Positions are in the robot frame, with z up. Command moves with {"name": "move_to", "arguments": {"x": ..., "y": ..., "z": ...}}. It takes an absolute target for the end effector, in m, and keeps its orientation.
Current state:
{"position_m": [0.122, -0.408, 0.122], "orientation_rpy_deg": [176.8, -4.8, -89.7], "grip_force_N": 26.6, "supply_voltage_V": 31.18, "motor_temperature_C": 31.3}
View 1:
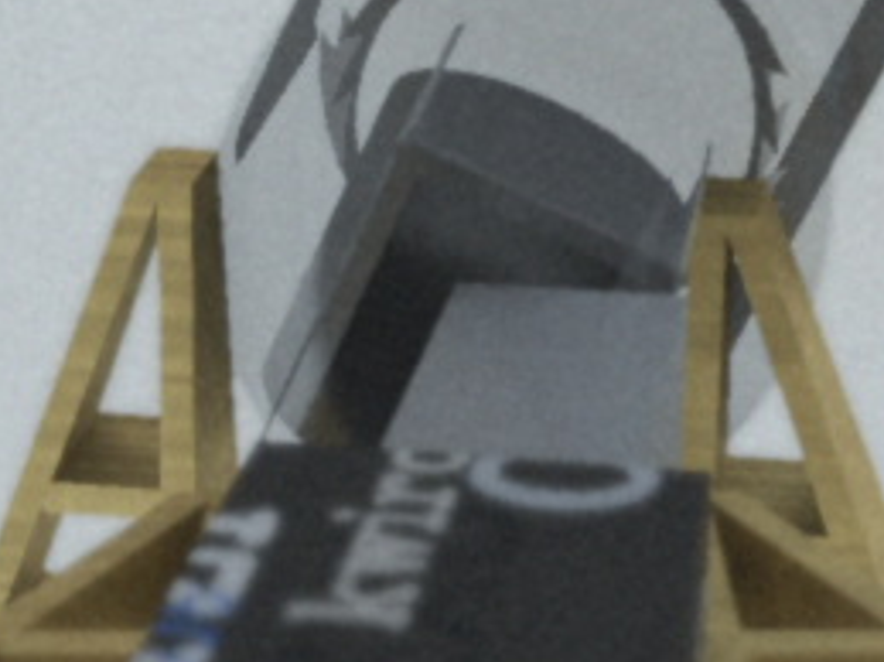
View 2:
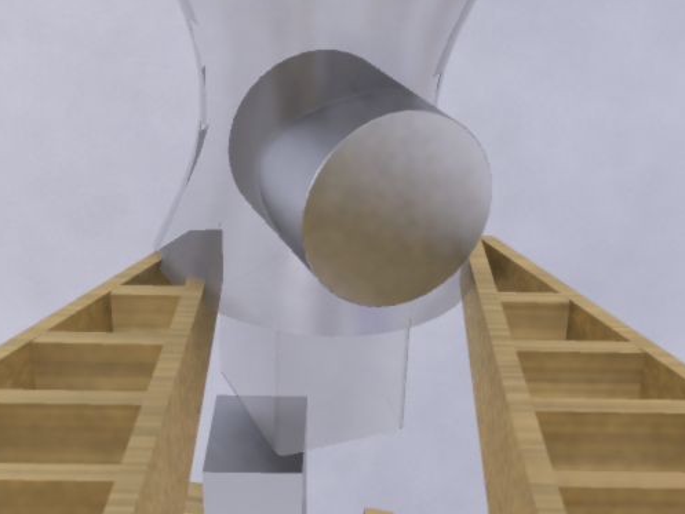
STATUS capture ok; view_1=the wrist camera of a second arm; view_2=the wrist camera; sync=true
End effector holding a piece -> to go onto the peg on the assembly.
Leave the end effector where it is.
{"name": "move_to", "arguments": {"x": 0.122, "y": -0.408, "z": 0.122}}
